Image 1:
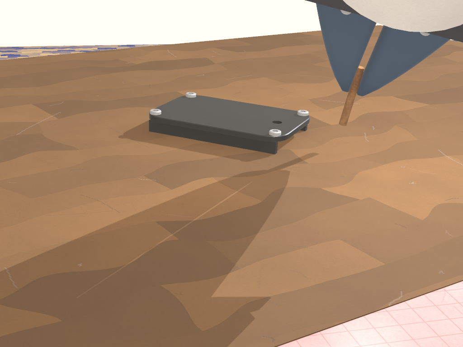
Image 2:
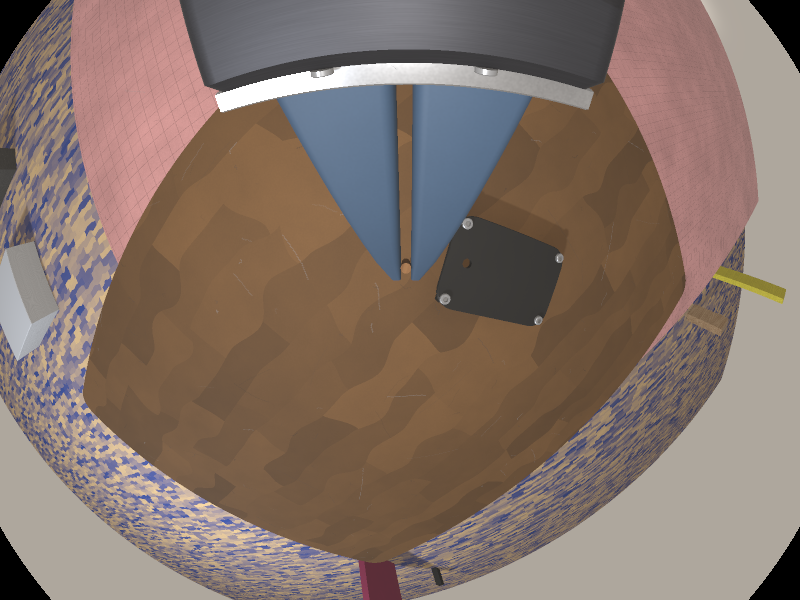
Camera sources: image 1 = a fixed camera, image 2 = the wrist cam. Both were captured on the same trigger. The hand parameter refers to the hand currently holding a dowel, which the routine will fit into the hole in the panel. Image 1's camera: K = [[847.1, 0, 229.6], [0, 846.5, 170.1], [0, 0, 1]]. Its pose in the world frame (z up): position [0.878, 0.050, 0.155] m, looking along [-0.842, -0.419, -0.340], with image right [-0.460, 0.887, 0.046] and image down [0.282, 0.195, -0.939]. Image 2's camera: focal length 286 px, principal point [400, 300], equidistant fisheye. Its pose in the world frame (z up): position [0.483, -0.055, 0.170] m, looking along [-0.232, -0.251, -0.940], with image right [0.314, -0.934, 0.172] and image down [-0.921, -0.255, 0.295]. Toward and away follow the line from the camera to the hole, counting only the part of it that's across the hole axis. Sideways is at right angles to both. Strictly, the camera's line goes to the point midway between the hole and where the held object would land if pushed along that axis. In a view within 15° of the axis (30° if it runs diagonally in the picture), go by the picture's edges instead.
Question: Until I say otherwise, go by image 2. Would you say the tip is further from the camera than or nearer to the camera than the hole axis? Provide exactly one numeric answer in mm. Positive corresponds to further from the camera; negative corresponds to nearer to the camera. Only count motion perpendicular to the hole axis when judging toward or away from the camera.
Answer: -31.0
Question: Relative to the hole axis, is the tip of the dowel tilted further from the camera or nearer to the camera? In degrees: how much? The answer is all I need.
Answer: Further, 13°
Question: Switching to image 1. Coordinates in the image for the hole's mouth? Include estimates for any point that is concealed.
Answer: [277, 122]
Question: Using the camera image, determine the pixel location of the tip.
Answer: [342, 124]
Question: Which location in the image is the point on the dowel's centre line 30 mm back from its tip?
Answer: [359, 72]
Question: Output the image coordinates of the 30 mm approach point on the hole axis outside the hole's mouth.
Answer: [280, 67]
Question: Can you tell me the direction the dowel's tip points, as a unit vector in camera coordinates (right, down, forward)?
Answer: [-0.22, 0.87, 0.45]
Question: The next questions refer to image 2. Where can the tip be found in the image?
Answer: [405, 262]
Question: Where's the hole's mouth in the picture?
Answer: [467, 263]
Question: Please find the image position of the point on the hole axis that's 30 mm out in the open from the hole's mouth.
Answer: [492, 275]
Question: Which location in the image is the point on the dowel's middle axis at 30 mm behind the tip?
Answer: [405, 267]
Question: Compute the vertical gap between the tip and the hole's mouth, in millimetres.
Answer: 2.5 mm
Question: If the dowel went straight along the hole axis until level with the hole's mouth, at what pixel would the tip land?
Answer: [405, 261]
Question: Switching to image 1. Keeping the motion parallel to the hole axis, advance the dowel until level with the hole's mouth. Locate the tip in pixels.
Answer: [342, 128]
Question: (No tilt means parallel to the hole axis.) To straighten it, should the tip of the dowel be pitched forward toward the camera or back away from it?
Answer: The tip should be pitched forward toward the camera.
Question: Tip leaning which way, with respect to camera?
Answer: Away from the camera.
